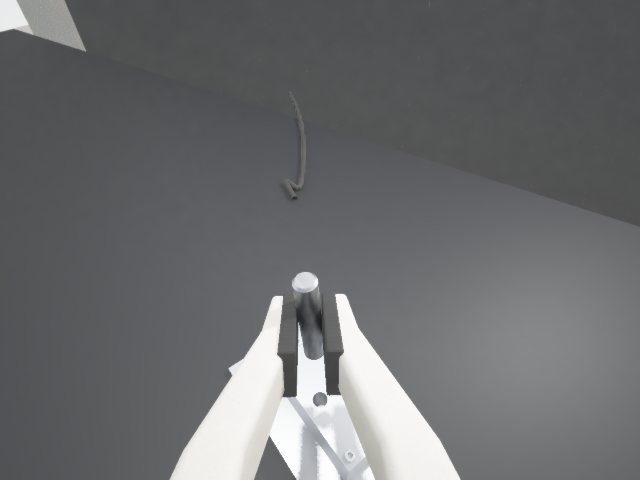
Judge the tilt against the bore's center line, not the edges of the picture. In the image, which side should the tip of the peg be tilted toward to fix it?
Left
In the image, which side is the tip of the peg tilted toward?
Right
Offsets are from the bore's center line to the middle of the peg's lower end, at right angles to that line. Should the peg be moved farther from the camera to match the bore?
Yes
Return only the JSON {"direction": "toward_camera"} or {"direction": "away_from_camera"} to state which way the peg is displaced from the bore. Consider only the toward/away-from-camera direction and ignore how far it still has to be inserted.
{"direction": "toward_camera"}
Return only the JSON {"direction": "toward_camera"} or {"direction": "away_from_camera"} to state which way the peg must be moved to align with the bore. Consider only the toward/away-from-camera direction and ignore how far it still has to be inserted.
{"direction": "away_from_camera"}
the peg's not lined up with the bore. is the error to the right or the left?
to the left
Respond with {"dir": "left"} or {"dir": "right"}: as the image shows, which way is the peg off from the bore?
{"dir": "left"}
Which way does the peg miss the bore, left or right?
left
